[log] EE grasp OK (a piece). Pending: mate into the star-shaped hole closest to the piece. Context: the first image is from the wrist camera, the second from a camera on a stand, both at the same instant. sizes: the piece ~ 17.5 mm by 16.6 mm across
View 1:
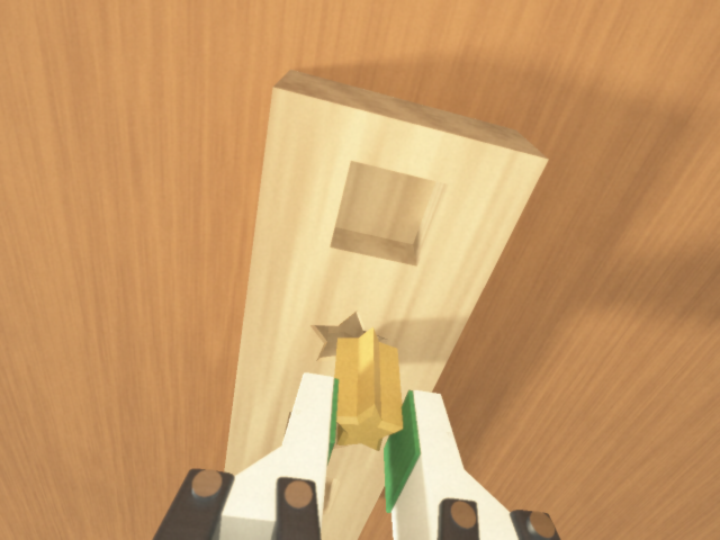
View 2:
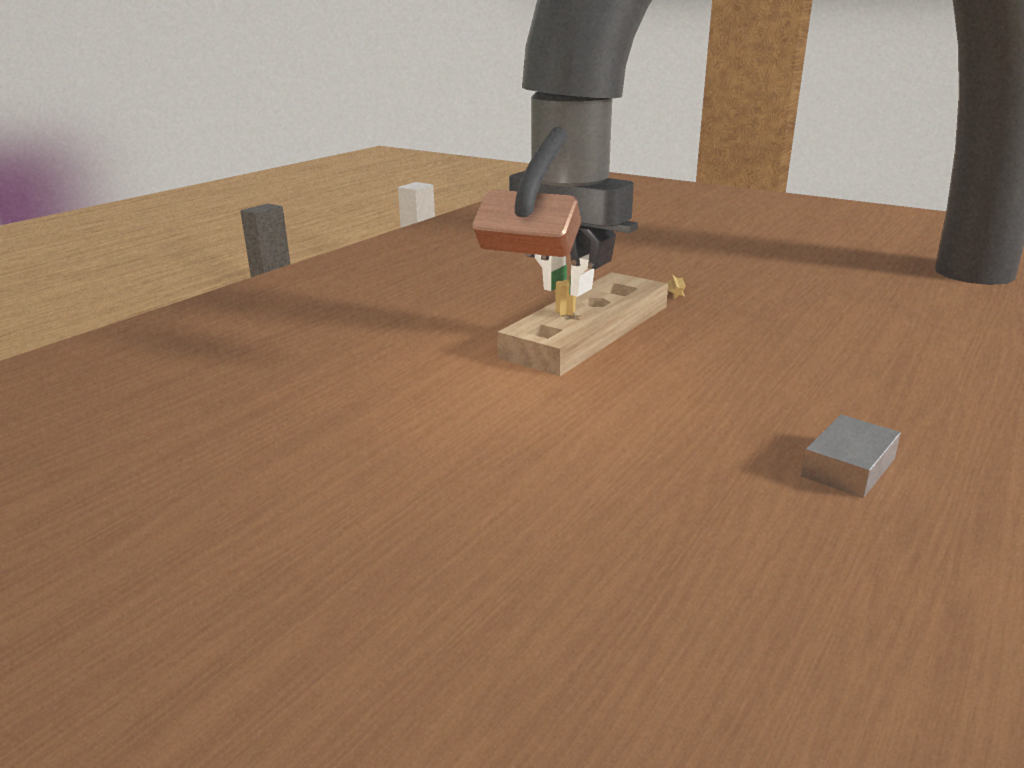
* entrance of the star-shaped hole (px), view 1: [347, 342]
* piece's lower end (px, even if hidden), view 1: [365, 347]
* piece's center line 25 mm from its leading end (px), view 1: [365, 420]
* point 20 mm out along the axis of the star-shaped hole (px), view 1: [344, 397]
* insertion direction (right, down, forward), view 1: [0.00, -0.54, 0.84]
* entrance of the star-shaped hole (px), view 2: [571, 316]
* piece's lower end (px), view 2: [565, 313]
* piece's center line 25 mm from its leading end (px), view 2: [566, 285]
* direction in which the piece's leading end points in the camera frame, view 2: [0.00, 0.90, 0.44]
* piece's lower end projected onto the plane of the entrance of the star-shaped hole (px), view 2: [565, 315]
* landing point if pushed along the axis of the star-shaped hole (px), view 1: [365, 344]

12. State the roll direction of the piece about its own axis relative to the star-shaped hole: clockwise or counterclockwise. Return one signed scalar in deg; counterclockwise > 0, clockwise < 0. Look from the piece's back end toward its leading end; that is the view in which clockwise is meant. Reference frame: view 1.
1.1

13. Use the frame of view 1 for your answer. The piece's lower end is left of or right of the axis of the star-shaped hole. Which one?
right

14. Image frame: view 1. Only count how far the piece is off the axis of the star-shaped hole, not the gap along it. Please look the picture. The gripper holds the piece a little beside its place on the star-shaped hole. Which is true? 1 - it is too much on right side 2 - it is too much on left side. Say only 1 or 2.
1

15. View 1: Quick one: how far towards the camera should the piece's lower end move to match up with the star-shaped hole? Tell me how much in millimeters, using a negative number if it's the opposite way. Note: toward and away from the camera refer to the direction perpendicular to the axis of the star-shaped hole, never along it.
0.5

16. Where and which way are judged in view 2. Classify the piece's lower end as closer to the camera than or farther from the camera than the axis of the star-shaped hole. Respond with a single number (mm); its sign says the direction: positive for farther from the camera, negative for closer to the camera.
2.2

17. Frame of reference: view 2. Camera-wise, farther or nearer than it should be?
Farther
